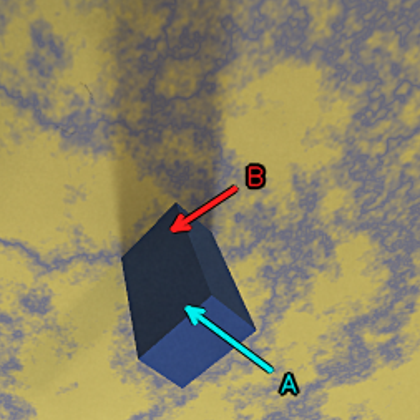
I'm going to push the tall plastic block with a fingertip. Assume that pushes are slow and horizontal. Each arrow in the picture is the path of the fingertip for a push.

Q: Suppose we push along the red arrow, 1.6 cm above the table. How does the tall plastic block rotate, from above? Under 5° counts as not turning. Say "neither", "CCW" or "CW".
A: CCW
